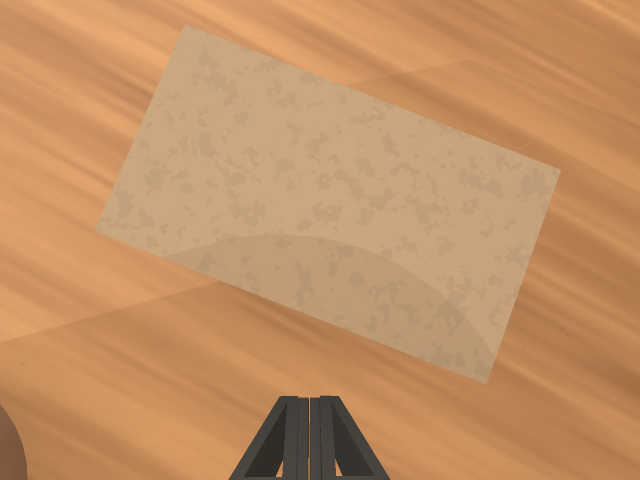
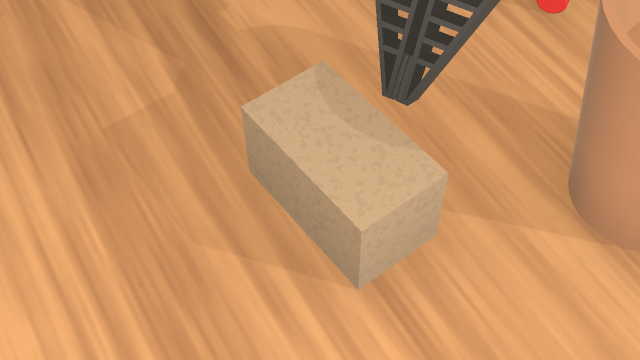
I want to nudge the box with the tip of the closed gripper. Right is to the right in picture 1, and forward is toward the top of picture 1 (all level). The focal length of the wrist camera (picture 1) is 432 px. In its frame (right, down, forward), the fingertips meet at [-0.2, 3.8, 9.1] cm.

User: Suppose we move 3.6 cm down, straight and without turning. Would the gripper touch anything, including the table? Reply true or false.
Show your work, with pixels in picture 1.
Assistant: Path of the gripper's tip: [309, 418] to [309, 377]
Height above the table: 2.7 cm to -0.9 cm
After 2.5 cm, a finger hits the table at [325, 405].
Answer: true
